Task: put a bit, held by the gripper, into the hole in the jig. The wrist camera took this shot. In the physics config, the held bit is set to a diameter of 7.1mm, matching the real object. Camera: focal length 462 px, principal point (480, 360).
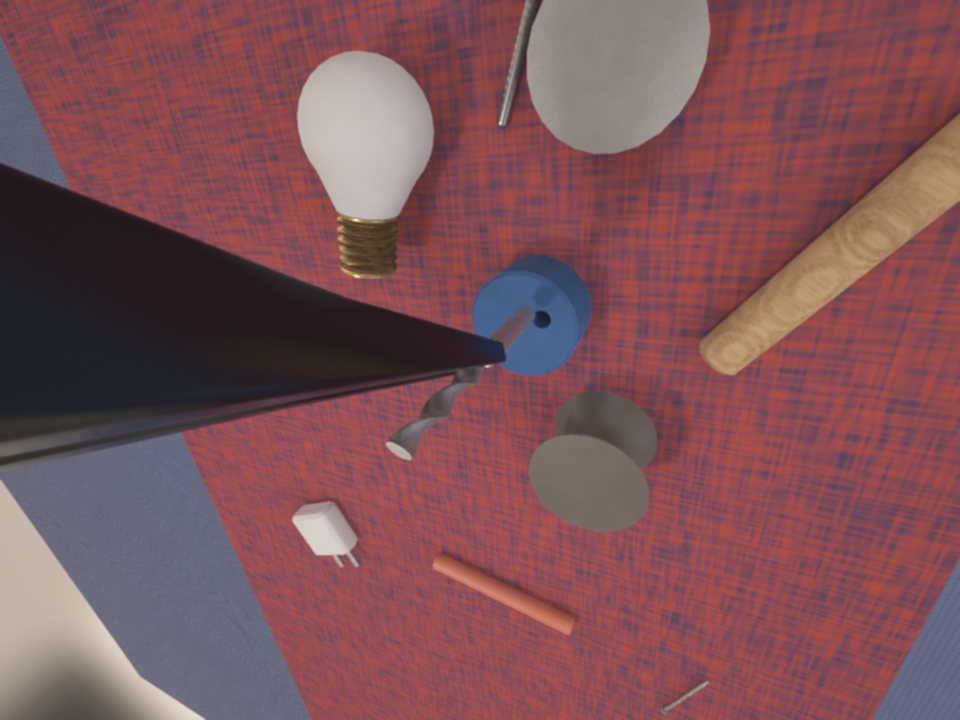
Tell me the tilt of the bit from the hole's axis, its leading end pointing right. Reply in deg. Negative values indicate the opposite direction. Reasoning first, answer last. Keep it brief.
Leading end at (527, 313)
50 mm back along its center line: (469, 374)
If it were straight, that would be at (469, 374)
The difference has a component of 0.0 px right
At about 3.16 px/mm, that's 0.0 / 3.16 = 0.0 mm
Its back end leans asin(0.0 / 50) = 0° that way
Final answer: 0
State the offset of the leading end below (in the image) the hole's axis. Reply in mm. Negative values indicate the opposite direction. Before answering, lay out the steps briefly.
Leading end at (527, 313), hole at (541, 319)
Gap along the axis ≈ 8.7 mm
Pushed straight in, it lands at (534, 305)
Its miss has a component of 12.8 px up in the image
Scale that way ≈ 2.35 px/mm
Offset = 12.8 / 2.35 = 5.4 mm
Final answer: -5.4
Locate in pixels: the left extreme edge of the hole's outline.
(532, 317)
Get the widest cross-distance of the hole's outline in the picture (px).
20 px
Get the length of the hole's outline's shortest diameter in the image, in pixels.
17 px
